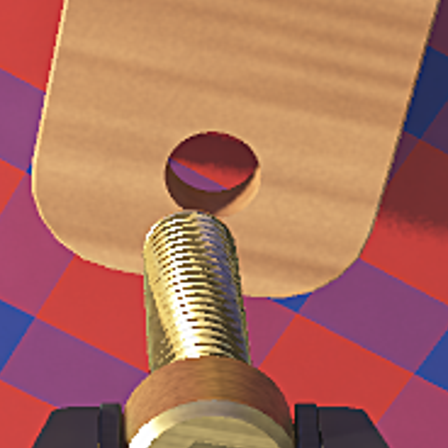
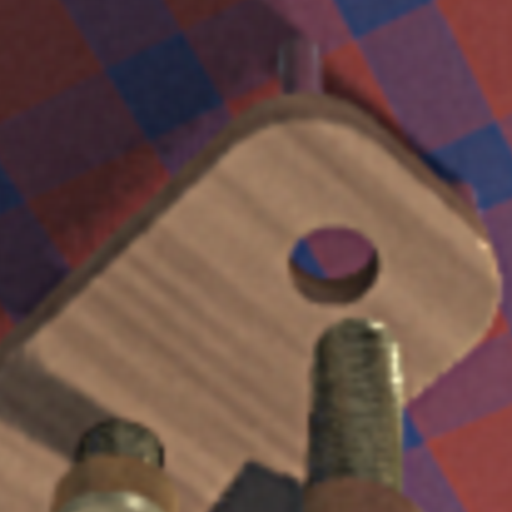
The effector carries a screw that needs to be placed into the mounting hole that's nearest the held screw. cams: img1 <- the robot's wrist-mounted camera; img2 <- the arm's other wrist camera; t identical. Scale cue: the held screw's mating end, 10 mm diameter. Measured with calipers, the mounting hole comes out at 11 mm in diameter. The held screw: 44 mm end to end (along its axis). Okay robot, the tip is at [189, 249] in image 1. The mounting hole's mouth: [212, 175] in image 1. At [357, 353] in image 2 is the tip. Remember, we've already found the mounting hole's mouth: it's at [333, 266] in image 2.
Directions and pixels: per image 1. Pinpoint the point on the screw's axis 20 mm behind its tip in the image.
[198, 343]

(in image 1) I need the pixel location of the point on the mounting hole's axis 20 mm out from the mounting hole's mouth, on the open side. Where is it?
[210, 260]

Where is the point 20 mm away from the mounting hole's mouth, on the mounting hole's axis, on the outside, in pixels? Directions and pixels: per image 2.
[340, 355]

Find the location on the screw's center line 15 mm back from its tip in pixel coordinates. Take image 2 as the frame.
[355, 427]

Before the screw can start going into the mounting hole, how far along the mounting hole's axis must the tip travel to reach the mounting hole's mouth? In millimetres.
17.6 mm

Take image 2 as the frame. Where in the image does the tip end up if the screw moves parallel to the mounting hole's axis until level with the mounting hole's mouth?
[350, 275]

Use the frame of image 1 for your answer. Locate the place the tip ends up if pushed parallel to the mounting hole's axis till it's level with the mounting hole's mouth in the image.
[192, 175]

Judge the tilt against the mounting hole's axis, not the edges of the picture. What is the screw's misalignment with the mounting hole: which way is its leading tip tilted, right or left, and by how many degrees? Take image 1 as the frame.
Left, 4 degrees

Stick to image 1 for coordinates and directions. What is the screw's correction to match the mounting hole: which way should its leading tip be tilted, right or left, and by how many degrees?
Right, 4 degrees

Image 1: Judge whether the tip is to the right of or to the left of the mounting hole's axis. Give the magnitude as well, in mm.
2.3 mm left

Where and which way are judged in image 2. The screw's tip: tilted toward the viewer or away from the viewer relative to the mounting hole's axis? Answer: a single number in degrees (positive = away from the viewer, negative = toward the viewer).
+1
